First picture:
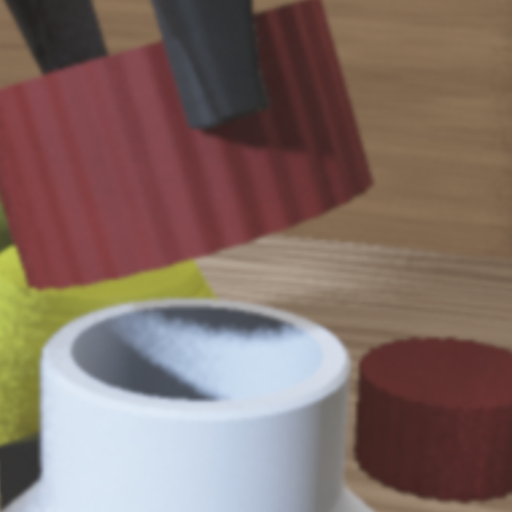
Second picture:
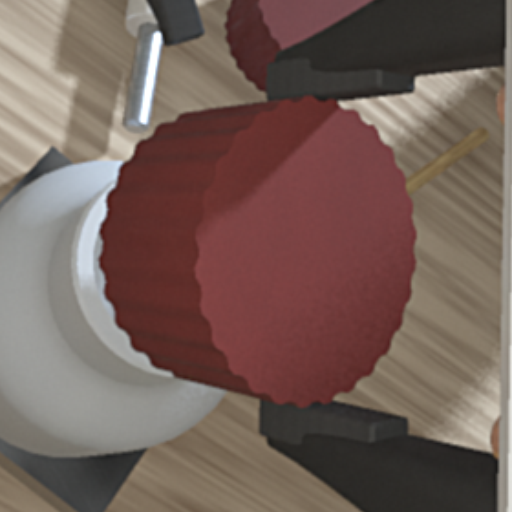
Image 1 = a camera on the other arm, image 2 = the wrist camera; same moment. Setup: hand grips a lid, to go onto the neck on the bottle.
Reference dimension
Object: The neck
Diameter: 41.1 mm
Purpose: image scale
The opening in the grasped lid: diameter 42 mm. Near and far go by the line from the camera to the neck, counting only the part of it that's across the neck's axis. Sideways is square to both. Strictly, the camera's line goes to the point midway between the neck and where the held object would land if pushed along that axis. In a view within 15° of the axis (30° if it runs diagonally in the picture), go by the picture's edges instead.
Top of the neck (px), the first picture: (197, 349)
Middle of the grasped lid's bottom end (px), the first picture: (201, 231)
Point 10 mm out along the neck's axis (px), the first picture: (199, 278)
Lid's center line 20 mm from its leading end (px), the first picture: (156, 83)
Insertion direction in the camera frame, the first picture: [-0.04, 0.96, 0.28]
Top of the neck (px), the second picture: (180, 266)
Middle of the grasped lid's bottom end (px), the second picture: (216, 244)
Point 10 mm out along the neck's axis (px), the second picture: (201, 254)
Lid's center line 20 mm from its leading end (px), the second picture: (296, 249)
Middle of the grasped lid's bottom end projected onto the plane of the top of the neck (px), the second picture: (180, 265)
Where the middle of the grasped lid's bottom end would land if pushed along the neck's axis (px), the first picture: (197, 349)
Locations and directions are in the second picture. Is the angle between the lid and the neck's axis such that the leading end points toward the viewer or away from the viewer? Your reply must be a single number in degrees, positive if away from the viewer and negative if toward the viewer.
-6
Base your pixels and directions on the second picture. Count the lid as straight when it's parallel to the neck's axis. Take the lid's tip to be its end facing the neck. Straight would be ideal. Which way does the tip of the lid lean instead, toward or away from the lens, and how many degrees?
Toward the lens, 6°
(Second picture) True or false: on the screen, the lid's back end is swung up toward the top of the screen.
False
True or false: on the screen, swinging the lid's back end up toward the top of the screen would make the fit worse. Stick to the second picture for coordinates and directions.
False
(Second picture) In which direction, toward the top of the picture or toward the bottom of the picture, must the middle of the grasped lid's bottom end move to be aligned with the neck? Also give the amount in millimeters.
Down, 0.1 mm
